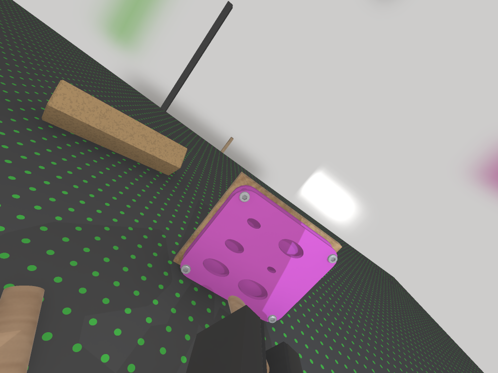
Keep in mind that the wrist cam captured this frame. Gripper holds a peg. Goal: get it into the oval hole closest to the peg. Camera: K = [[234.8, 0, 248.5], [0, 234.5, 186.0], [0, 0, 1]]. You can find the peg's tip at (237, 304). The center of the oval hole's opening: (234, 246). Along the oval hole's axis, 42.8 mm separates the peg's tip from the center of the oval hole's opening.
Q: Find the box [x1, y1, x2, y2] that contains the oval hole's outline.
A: [224, 239, 243, 253]
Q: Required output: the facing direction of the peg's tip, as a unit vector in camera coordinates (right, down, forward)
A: [-0.24, -0.11, 0.96]
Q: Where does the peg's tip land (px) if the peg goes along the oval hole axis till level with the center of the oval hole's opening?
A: (237, 252)
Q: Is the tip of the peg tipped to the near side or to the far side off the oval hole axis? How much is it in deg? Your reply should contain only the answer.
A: 12° to the far side
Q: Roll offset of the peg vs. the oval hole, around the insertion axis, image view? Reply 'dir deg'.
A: cw 14
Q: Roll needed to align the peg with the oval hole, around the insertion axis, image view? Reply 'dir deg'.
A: ccw 14
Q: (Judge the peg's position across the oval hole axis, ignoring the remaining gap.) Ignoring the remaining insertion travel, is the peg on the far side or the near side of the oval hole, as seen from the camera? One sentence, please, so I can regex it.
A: It is on the far side.
